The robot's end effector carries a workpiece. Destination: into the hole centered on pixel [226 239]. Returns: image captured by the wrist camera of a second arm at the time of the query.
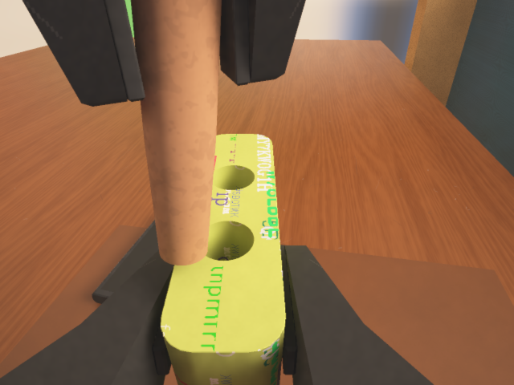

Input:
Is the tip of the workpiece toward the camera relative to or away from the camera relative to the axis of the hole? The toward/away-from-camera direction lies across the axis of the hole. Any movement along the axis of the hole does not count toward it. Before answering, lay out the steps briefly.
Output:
Tip at [183, 250], hole at [226, 239]
Gap along the axis ≈ 3.8 mm
Pushed straight in, it lands at [186, 263]
Its miss has a component of 17.9 px toward the camera
Scale that way ≈ 3.5 px/mm
Offset = 17.9 / 3.5 = 5.1 mm
=> Toward
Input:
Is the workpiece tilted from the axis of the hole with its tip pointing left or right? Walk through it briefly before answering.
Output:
Tip at [183, 250]
30 mm back along its center line: [179, 90]
If it were straight, that would be at [155, 98]
The difference has a component of 23.1 px right
At about 7.09 px/mm, that's 23.1 / 7.09 = 3.3 mm
Its back end leans asin(3.3 / 30) = 6° that way, so its tip points left
=> Left
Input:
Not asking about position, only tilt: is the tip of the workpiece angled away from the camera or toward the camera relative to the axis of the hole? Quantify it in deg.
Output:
Toward, 7°
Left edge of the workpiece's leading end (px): [159, 251]
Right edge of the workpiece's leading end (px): [207, 248]
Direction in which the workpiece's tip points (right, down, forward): [-0.08, 0.88, 0.47]
